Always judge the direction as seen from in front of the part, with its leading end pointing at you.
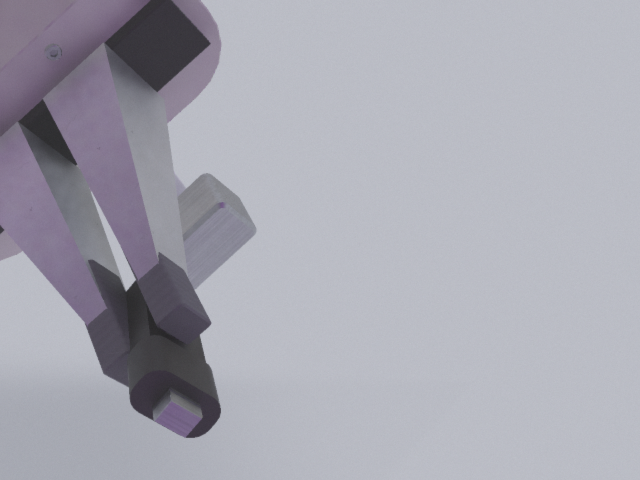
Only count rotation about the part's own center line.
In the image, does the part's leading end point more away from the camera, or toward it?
toward
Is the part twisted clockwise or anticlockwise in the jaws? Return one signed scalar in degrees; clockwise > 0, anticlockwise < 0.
-9
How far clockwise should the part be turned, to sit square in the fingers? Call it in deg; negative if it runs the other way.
9
